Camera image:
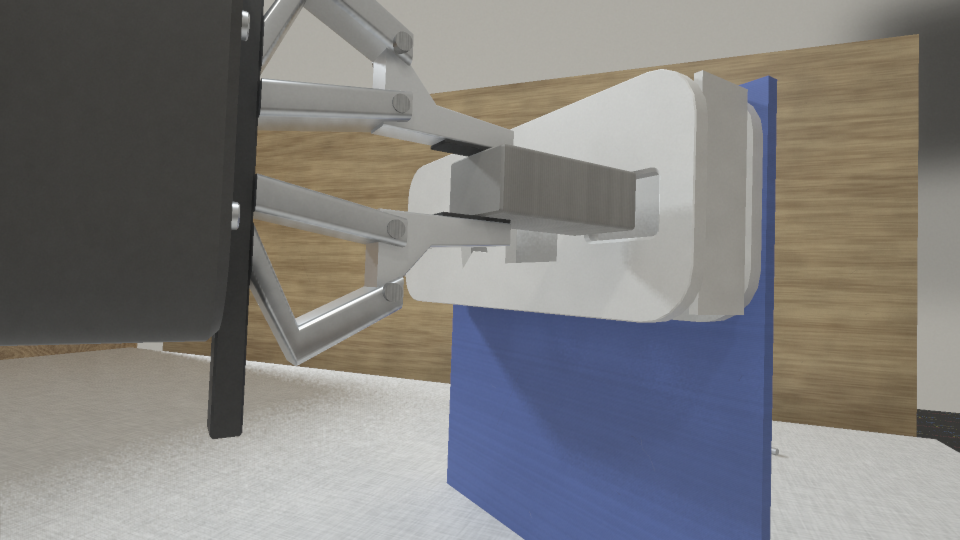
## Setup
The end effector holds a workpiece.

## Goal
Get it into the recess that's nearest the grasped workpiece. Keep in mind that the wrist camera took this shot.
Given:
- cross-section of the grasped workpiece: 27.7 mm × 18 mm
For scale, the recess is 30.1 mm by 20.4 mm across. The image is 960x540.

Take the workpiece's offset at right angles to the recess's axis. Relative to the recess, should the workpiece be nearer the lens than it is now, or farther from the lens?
Nearer
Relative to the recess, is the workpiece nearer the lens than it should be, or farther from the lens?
Farther
